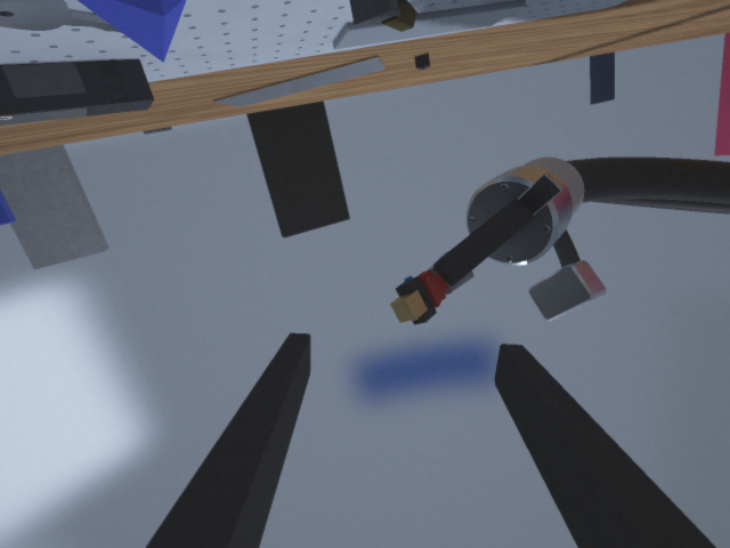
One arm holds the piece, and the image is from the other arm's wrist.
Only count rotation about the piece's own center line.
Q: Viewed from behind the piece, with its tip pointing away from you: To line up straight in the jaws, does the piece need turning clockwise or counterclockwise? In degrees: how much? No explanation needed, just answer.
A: Clockwise, 19 deg

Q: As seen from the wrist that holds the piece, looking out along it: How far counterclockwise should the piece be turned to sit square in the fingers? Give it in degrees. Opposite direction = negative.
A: -19

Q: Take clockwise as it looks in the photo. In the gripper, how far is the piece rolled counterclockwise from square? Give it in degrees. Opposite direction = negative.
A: -19
